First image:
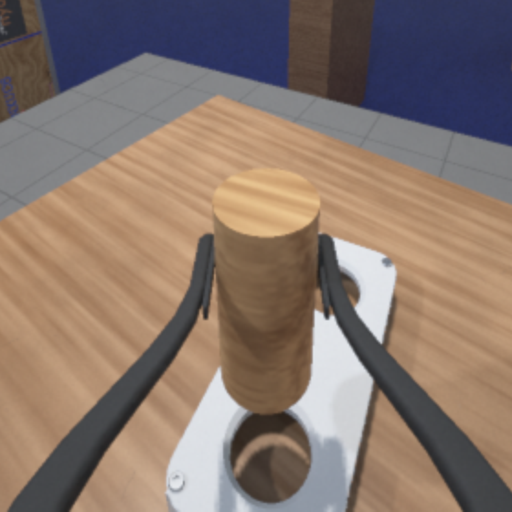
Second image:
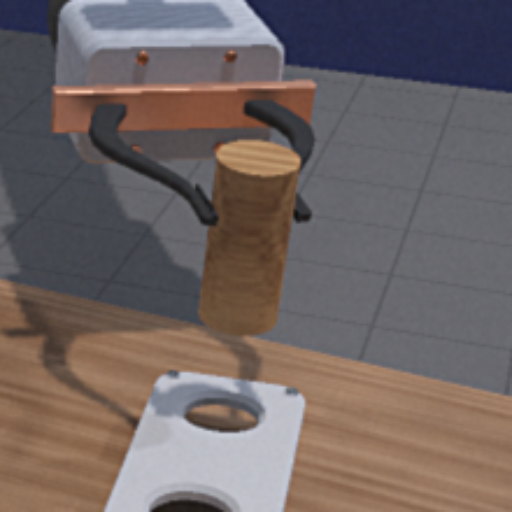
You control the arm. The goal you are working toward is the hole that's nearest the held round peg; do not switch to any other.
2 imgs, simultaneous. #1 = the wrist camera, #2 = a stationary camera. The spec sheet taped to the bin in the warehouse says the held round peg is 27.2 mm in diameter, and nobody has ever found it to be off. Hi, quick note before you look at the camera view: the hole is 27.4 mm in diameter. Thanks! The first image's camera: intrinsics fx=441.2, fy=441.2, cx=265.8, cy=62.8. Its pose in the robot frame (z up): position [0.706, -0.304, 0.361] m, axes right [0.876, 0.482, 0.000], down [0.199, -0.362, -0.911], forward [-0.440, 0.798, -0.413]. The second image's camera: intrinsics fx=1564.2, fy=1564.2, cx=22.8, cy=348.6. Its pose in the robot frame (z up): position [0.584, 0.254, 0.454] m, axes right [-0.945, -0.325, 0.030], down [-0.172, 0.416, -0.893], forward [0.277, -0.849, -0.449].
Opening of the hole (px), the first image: (270, 445)
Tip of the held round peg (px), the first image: (266, 364)
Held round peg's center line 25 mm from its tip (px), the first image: (266, 301)
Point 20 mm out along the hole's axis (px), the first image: (271, 410)
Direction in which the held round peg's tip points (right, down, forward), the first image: [0.00, 0.94, 0.34]
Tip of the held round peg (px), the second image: (237, 315)
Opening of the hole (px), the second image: (221, 410)
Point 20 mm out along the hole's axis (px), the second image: (226, 361)
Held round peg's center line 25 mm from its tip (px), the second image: (246, 251)
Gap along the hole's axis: 39 mm
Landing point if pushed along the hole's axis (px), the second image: (227, 413)
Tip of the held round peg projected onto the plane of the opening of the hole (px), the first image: (266, 437)

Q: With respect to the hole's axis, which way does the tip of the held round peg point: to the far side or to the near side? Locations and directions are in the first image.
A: Near side

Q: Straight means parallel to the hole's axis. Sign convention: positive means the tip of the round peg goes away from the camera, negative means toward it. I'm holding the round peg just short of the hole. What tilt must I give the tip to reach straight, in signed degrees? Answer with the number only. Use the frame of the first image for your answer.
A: 4.6

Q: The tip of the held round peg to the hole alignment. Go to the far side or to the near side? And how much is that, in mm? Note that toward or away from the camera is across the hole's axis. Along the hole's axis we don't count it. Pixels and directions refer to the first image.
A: 2 mm to the near side

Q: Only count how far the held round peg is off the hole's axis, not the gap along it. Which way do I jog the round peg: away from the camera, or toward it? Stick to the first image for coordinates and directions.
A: toward

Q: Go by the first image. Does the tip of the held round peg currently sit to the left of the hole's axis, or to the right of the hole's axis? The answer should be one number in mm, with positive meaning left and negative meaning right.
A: 1

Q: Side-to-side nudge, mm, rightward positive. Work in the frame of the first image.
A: 1 mm
